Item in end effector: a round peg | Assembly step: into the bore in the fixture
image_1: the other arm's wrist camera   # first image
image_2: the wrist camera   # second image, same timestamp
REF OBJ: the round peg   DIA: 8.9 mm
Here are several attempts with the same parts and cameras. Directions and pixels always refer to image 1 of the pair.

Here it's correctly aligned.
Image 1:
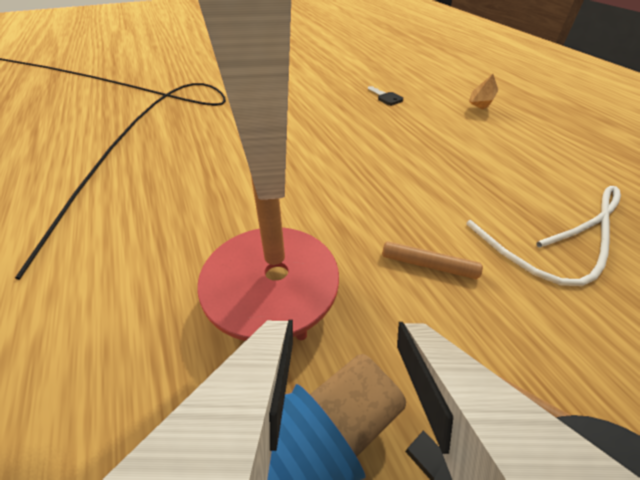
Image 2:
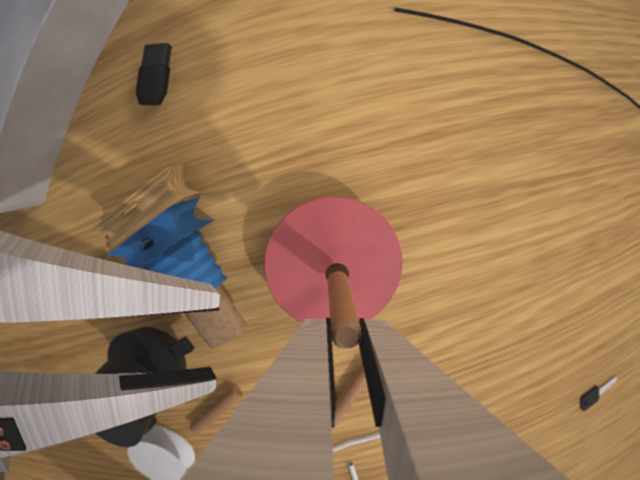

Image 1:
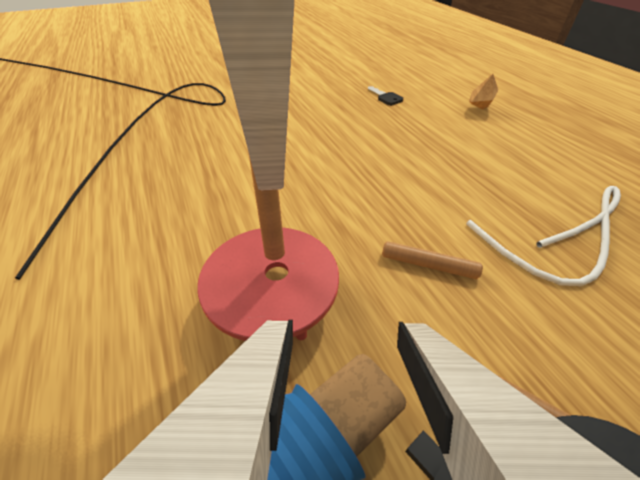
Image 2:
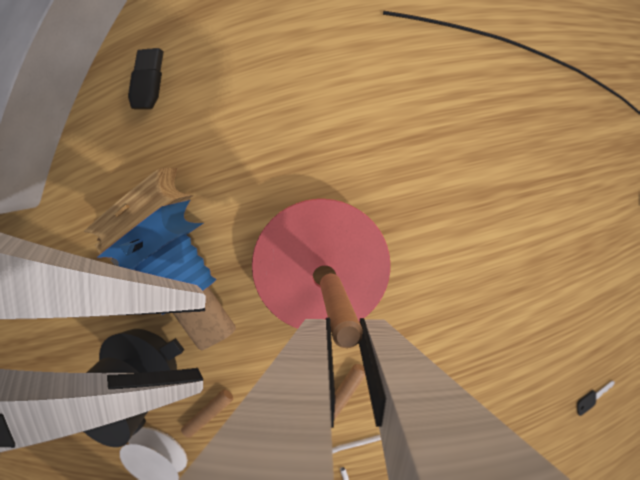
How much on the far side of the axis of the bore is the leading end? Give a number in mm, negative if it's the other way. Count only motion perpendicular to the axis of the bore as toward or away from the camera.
2.3
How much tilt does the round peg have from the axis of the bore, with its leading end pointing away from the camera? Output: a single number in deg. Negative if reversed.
-4
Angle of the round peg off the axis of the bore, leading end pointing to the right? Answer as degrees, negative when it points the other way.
0
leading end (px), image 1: (274, 255)
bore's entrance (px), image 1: (276, 271)
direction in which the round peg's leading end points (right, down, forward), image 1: [0.01, 0.75, 0.66]
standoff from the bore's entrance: 8.1 mm

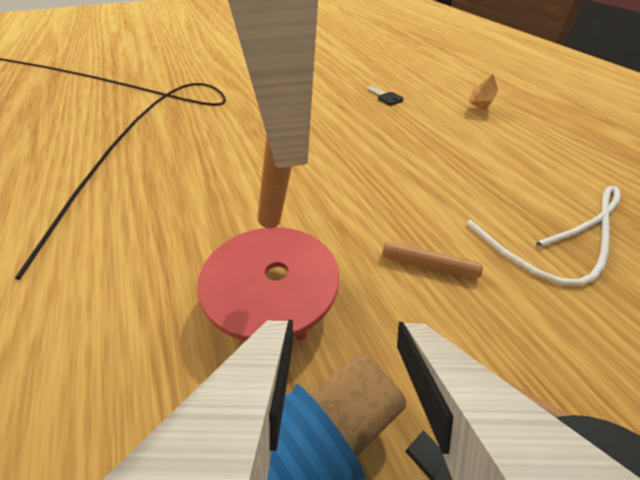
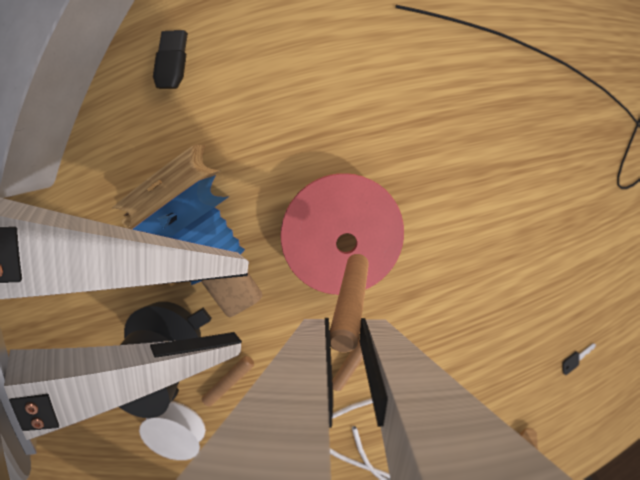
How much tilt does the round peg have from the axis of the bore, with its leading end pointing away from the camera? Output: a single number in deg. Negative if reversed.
15
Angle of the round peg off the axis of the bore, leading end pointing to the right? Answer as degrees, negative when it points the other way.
-9
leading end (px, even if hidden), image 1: (268, 220)
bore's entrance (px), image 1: (276, 271)
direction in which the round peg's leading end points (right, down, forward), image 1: [-0.21, 0.51, 0.84]
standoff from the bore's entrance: 30.6 mm

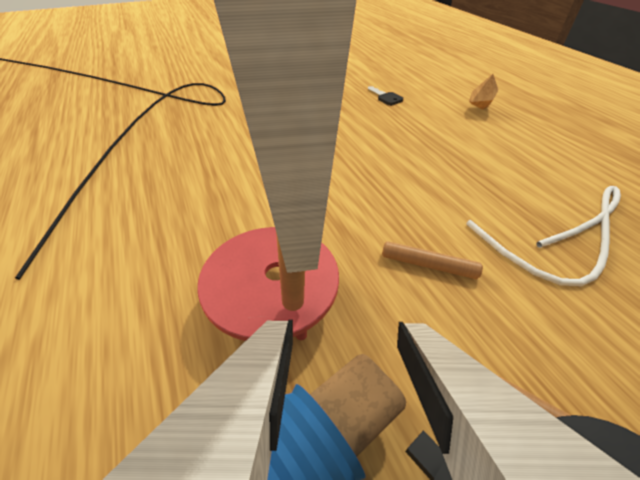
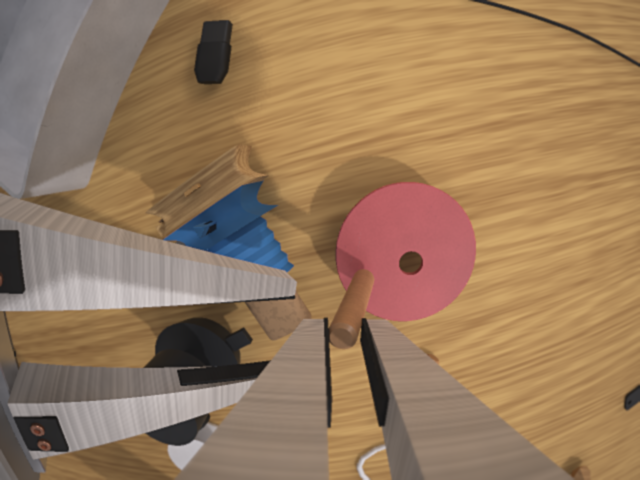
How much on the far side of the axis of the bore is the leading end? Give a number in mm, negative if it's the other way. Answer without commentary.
-20.2
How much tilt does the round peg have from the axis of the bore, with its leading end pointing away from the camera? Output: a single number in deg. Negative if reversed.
9
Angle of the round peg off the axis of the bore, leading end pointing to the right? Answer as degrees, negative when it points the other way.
-1
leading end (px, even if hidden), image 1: (293, 301)
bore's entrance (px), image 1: (276, 271)
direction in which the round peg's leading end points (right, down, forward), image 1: [-0.05, 0.58, 0.81]
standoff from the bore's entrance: 4.1 mm

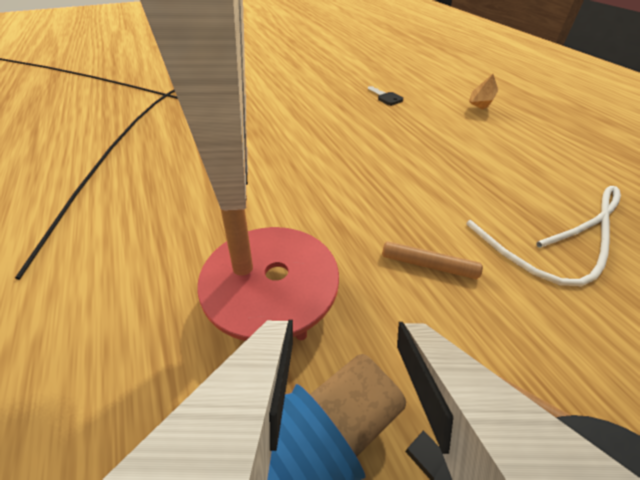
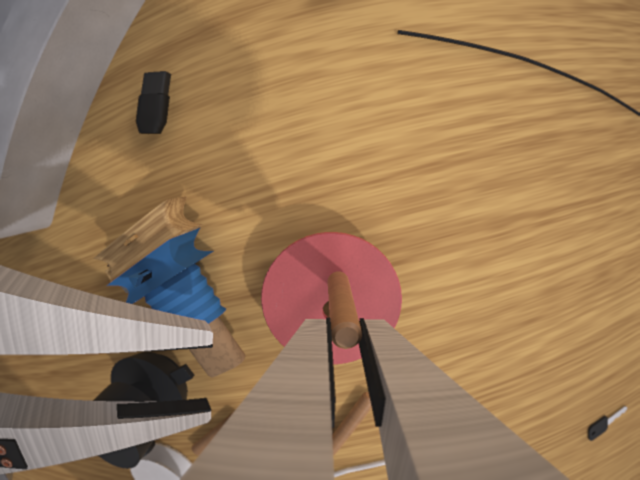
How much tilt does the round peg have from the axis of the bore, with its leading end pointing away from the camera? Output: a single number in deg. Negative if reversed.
-3
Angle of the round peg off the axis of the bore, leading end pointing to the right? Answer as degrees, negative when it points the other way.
-2
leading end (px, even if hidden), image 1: (243, 269)
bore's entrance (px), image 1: (276, 271)
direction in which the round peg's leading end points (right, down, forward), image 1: [-0.03, 0.74, 0.67]
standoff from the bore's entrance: 1.8 mm
